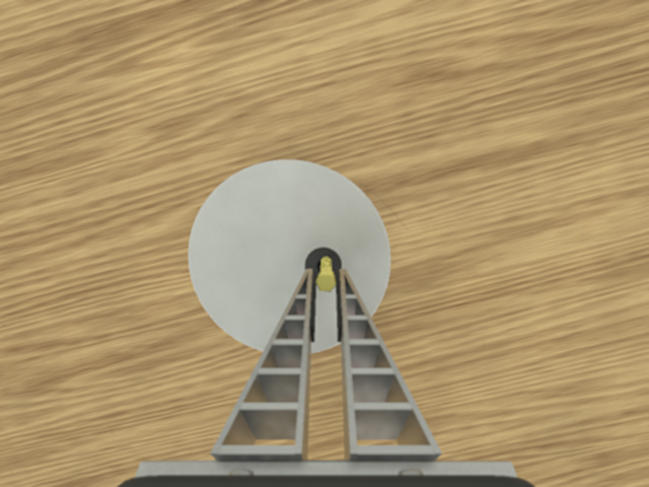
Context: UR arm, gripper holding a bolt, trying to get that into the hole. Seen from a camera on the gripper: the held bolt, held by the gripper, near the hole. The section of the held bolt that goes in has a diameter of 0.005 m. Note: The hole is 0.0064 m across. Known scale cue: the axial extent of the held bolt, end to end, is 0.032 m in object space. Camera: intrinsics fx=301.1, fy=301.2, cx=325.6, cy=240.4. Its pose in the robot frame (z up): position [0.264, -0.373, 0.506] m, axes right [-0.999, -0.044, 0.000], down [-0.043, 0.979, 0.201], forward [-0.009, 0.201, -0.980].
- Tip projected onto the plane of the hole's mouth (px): (326, 260)
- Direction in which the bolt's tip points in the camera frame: [0.00, -0.20, 0.98]
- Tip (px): (326, 261)
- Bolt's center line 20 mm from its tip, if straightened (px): (326, 273)

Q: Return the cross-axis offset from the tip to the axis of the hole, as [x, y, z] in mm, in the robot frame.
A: [1.3, 3.4, 0.0]

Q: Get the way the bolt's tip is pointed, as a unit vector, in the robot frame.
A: [0.00, 0.00, -1.00]

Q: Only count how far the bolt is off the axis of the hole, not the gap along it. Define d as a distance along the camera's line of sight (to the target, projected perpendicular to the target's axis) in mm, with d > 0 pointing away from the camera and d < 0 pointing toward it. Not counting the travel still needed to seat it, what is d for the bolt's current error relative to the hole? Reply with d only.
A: -3.3

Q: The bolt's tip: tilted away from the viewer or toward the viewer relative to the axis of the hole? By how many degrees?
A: 0 degrees

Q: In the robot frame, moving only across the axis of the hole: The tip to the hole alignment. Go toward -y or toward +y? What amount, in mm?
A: 3.4 mm +y
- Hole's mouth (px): (323, 266)

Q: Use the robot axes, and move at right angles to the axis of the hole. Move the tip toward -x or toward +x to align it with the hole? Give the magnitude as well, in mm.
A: 1.3 mm +x

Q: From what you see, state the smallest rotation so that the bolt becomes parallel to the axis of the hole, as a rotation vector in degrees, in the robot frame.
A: [0, 0, 0]

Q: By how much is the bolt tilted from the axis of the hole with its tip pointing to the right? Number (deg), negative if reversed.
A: 0

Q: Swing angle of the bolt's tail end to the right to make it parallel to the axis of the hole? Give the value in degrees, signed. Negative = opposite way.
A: 0
